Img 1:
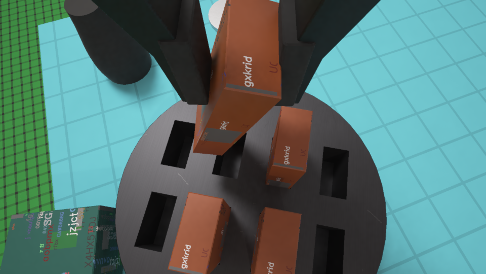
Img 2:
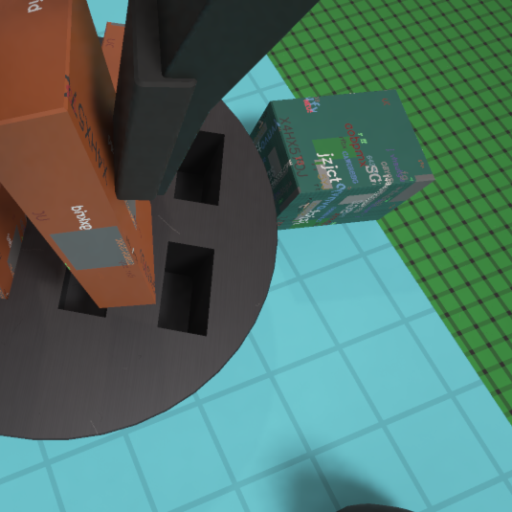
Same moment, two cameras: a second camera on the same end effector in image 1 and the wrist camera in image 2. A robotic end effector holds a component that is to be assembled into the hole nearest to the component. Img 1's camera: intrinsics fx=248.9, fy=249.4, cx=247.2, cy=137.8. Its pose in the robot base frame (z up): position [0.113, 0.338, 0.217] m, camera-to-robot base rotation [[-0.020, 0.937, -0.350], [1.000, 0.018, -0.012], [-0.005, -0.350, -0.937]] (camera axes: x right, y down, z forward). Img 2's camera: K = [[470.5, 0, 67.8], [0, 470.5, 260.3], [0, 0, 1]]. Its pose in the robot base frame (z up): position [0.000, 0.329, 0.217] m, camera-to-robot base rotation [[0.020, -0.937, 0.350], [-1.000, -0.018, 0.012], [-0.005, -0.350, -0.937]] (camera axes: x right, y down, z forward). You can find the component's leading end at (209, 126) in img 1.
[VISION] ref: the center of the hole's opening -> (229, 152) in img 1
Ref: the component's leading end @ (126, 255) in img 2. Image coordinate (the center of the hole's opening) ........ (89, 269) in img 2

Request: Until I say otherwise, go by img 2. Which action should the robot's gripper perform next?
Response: Tilt the component's back end 18 degrees right, pivoting on its tip. Roll it 10 degrees clockwise, as seen from its back end. Move the component 11.5 mm left and 4.2 mm away from the camera. Then slide it straight in.
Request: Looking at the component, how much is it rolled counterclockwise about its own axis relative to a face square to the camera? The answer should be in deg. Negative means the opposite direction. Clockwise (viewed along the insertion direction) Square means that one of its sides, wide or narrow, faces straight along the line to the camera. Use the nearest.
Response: -22
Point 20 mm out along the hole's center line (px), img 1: (227, 143)
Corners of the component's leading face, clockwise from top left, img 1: (198, 99), (224, 103), (220, 154), (193, 152)
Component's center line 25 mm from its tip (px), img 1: (217, 112)
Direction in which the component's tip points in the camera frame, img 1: [-0.30, 0.26, 0.92]
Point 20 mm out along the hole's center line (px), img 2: (92, 250)
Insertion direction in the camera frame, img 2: [0.00, 0.35, 0.94]
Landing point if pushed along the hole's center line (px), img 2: (117, 285)
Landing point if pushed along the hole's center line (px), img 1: (216, 144)
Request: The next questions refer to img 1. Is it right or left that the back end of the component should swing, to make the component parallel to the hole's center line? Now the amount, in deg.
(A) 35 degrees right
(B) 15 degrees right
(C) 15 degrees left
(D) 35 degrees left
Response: C
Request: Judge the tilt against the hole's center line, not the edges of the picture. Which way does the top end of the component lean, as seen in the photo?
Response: Right
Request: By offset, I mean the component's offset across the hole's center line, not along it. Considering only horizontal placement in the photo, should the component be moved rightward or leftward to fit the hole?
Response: It should be moved rightward.
